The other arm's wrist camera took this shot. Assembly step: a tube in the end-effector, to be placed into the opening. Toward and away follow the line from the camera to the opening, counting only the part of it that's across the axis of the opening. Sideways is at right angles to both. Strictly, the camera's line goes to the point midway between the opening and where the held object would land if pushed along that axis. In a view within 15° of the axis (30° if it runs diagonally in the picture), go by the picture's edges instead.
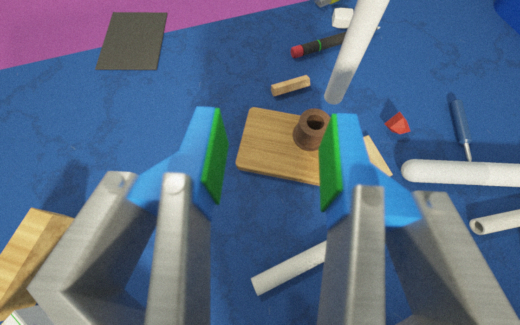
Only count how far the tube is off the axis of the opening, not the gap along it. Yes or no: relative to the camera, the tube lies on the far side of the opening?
Yes
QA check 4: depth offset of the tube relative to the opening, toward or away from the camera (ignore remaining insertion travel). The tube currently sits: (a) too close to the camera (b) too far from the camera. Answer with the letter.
b
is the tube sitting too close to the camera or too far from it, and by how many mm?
too far from the camera, 2 mm
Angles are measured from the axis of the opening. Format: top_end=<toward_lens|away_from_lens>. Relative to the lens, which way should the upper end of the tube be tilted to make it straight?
top_end=away_from_lens
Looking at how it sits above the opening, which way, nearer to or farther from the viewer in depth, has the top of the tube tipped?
Toward the viewer
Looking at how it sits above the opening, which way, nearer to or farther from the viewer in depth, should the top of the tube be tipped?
Away from the viewer
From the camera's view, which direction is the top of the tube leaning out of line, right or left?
Left
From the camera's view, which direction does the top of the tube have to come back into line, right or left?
Right
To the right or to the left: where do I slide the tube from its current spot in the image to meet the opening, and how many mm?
To the left, 4 mm
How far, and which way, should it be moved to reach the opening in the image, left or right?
4 mm left
